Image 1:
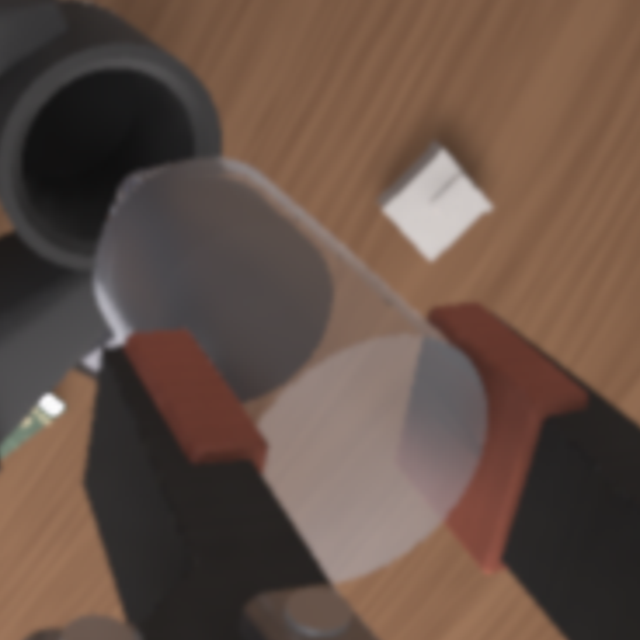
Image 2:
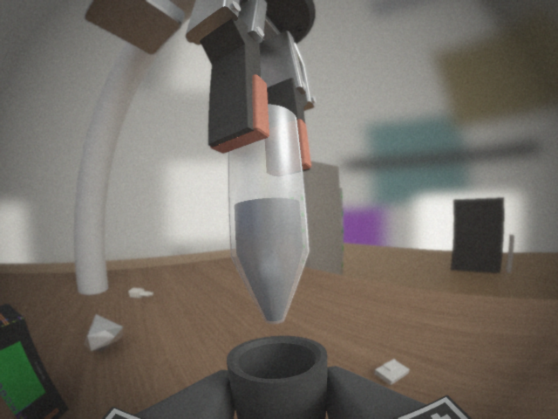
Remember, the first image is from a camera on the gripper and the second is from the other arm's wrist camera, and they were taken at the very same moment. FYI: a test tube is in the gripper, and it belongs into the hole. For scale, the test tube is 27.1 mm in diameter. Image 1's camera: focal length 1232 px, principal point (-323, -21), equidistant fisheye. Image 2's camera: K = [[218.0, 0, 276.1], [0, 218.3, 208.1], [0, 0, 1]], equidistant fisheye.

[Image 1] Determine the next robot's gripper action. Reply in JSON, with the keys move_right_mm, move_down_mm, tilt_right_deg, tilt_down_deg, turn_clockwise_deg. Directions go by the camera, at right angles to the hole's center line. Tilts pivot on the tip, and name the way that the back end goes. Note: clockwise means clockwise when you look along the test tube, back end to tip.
{"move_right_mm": -0.1, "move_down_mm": -0.1, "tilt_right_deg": 0, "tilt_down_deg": 0, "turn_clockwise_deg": 0}
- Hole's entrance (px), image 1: (112, 160)
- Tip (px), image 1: (140, 193)
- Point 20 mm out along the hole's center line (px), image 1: (151, 206)
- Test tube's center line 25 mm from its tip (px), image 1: (197, 261)
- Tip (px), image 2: (274, 320)
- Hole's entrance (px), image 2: (276, 355)
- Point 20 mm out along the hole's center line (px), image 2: (273, 306)
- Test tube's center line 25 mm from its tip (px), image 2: (269, 252)
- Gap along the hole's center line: 14 mm
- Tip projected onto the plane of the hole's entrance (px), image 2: (277, 354)
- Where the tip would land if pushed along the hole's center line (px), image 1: (113, 161)
